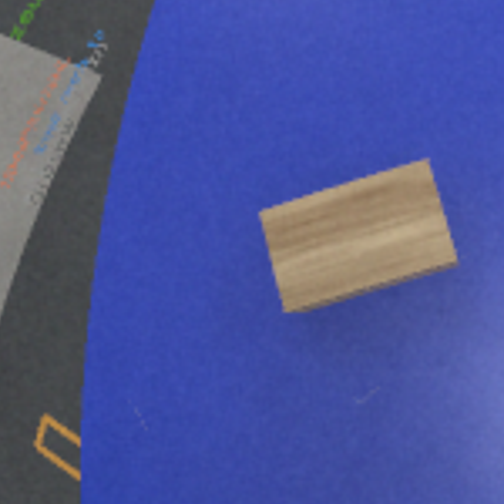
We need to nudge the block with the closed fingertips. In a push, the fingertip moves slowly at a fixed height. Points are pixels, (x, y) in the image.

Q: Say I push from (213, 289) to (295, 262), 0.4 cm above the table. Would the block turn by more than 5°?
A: No
